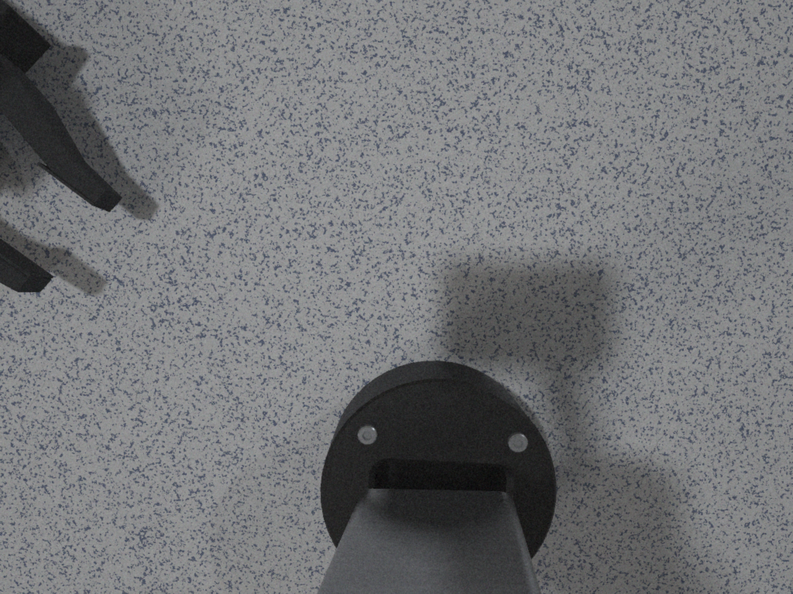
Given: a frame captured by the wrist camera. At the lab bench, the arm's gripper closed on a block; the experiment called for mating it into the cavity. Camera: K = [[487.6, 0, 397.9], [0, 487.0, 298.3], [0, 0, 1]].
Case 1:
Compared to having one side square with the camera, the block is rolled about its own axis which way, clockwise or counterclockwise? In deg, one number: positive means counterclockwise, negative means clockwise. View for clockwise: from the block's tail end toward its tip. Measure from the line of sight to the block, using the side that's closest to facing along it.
4.7
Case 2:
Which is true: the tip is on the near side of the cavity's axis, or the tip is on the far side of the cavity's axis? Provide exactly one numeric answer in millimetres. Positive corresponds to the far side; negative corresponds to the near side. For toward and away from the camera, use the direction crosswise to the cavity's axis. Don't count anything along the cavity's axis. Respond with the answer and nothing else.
-5
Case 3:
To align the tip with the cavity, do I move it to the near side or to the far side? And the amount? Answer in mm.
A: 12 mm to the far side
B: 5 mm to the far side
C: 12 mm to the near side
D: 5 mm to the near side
B
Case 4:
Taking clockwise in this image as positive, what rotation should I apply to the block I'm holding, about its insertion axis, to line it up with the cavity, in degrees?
+4.6°
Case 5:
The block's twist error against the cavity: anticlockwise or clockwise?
The twist error is anticlockwise.
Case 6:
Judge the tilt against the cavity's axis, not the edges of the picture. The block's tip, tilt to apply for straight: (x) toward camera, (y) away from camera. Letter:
x
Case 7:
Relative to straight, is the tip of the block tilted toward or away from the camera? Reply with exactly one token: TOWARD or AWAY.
AWAY
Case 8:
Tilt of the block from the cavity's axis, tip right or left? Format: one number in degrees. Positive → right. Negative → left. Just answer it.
5.3
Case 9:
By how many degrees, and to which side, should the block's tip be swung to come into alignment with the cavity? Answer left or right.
5.3 degrees, left
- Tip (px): (435,526)
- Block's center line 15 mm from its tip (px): (433,556)
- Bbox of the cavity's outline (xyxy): [372, 463, 509, 532]
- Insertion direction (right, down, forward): [0.00, -0.10, 1.00]
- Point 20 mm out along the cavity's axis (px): (446,533)
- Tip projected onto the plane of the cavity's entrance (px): (429,483)
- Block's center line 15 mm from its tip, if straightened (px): (440,561)
